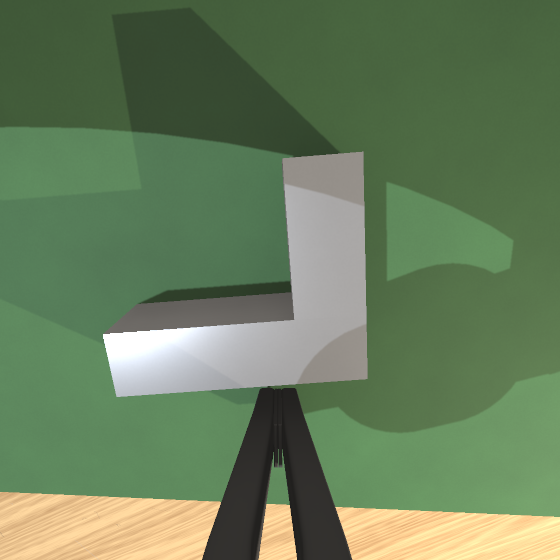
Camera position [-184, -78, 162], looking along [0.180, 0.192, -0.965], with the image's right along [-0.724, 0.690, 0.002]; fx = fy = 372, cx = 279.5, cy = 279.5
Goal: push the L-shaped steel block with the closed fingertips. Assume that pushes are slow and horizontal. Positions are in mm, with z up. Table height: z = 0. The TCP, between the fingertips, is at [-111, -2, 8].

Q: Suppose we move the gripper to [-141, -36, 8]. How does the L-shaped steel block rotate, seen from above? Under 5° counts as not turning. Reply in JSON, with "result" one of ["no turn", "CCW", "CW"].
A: {"result": "no turn"}

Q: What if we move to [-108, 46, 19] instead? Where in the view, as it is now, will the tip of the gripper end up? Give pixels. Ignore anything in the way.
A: [345, 492]

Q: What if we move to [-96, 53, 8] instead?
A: [331, 494]

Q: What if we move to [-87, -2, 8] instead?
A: [242, 437]

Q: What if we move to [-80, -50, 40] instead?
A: [131, 428]
